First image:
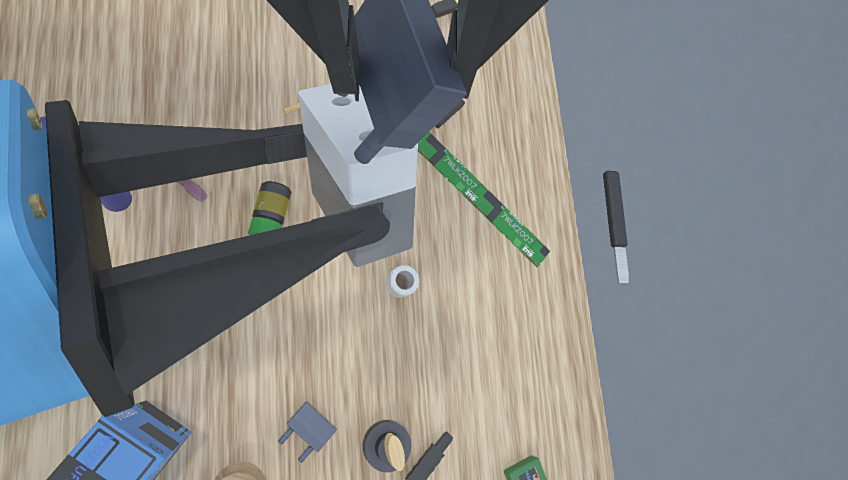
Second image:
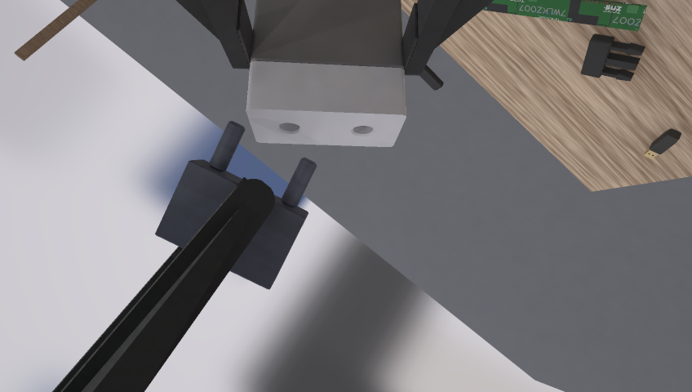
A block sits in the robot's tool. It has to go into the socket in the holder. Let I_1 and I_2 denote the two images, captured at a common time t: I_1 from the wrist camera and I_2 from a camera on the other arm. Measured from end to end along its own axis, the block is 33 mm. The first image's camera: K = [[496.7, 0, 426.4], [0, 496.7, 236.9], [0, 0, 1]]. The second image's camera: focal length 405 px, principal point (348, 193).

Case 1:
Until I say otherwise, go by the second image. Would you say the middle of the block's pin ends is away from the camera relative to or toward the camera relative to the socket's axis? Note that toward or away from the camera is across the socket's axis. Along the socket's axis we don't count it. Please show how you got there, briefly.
The second image: leading end at (274, 142), socket at (326, 129)
The first image: leading end at (350, 123), socket at (354, 116)
Let g be the gap along the axis, d the offset away from the second image's camera, and s the offset to the right in the second image
s ≈ -13.4 mm
In the second image it looks 3.4 mm out along the axis: 0.9 g + 0.44 d + 0.03 s = 3.4
In the first image it looks -1.3 mm across the axis (right is positive): 0.95 d - 0.31 s = -1.3
Solving: g = 7.0 mm, d = -5.7 mm
=> Toward
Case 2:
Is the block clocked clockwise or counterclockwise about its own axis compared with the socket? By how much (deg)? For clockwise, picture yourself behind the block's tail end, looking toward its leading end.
Clockwise, 1 degree
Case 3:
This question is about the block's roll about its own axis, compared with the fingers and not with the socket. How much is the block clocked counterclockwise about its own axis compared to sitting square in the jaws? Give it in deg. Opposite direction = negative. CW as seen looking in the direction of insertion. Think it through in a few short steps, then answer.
Across its leading end, its midline runs from (230, 119) to (317, 164)
Square in the fingers, that would run from (227, 119) to (316, 162)
So it's rolled about 22° counterclockwise
=> 22
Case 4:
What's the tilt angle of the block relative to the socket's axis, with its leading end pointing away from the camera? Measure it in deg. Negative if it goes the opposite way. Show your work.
If it were straight, the block would be seen about 66° from end-on
It's seen about 93° from end-on
Its tail end leans 93 - 66 = 27° away from the camera, so its leading end points toward the camera
=> -27
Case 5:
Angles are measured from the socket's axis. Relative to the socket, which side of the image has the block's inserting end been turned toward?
Right
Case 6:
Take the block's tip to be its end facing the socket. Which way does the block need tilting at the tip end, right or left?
Left
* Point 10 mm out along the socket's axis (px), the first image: (352, 84)
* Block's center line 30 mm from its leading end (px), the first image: (418, 39)
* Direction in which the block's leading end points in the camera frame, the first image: [-0.58, 0.43, 0.69]
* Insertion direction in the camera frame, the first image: [-0.06, 0.71, 0.70]
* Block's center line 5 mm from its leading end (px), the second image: (265, 159)
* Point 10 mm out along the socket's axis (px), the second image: (325, 164)
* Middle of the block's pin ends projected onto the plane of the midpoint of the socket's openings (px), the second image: (275, 116)
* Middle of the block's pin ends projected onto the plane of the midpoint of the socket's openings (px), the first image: (351, 146)
